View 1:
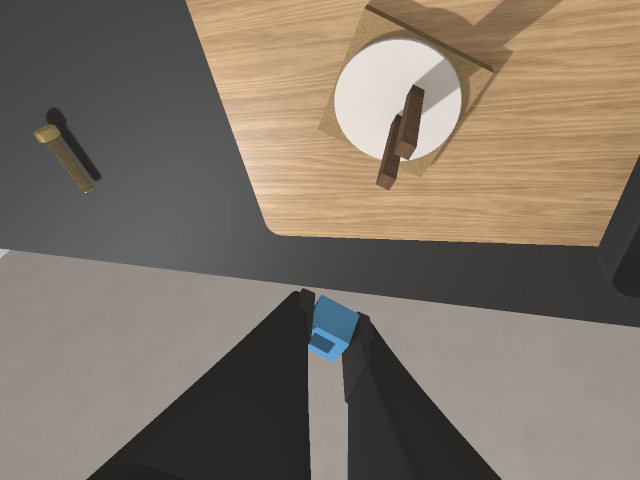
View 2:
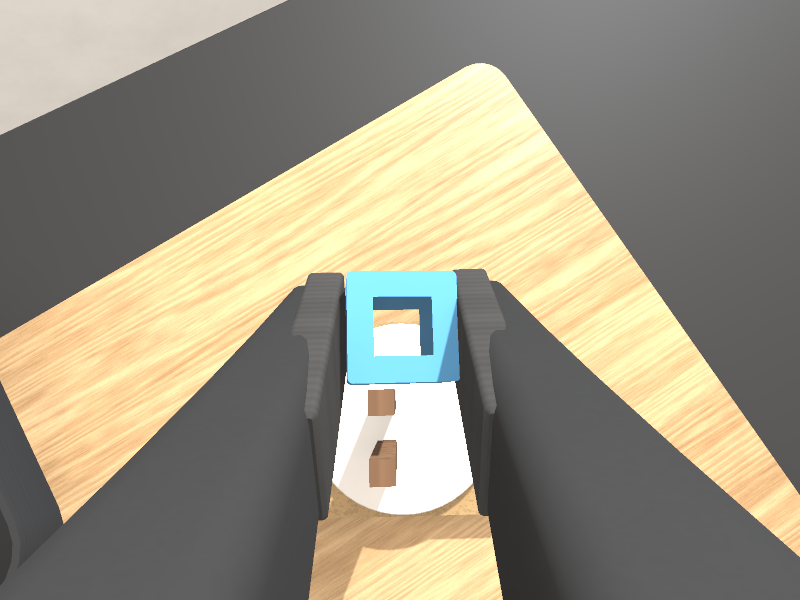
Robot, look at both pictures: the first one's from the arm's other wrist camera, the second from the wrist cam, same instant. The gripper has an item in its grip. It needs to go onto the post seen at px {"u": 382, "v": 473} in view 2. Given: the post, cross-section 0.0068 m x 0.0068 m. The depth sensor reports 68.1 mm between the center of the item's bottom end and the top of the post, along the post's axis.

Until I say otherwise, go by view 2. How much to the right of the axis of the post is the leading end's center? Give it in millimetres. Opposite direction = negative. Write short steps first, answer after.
Leading end at (394, 335), post at (382, 473)
Gap along the axis ≈ 68.1 mm
Pushed straight on, it lands at (396, 359)
Its miss has a component of 14.3 px right
Scale that way ≈ 3.85 px/mm
Offset = 14.3 / 3.85 = 3.7 mm
=> +3.7

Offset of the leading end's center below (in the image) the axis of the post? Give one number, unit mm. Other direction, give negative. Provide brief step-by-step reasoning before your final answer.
Leading end at (394, 335), post at (382, 473)
Gap along the axis ≈ 68.1 mm
Pushed straight on, it lands at (396, 359)
Its miss has a component of 113.3 px toward the top of the picture
Scale that way ≈ 3.92 px/mm
Offset = 113.3 / 3.92 = 28.9 mm
=> -28.9

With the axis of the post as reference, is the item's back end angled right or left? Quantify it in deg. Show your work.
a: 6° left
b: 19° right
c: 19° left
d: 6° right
Leading end at (394, 335)
10 mm back along its center line: (401, 327)
If it were straight, that would be at (393, 327)
The difference has a component of 8.0 px right
At about 7.69 px/mm, that's 8.0 / 7.69 = 1.0 mm
Its back end leans asin(1.0 / 10) = 6° that way, so its leading end points left
=> d

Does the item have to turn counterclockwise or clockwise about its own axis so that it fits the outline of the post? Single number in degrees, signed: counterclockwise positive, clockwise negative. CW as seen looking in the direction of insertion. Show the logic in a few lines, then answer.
Across its leading end, its midline runs from (345, 336) to (442, 334)
Matched to the post, that would run from (345, 336) to (442, 334)
So it's rolled about 0°
=> 0
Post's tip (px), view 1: (405, 150)
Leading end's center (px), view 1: (333, 314)
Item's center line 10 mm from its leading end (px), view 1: (323, 338)
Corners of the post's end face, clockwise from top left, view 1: (401, 140), (416, 147), (408, 160), (393, 153)
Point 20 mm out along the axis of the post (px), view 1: (400, 177)
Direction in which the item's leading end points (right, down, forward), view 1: [0.33, -0.63, 0.71]
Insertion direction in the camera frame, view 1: [0.23, -0.67, 0.70]
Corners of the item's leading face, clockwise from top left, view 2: (345, 287), (440, 287), (444, 382), (346, 385)
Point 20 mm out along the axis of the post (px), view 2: (379, 485)
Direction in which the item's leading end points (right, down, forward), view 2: [-0.10, 0.16, 0.98]
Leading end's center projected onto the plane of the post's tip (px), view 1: (366, 195)
